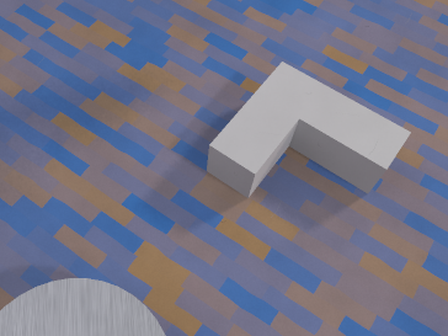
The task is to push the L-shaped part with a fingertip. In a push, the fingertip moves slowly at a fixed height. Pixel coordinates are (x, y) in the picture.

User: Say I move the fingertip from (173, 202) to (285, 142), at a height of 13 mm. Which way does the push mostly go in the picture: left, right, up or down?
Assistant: right

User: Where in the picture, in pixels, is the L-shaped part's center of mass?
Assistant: (299, 133)

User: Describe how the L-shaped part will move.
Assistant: It slides along with almost no turn.
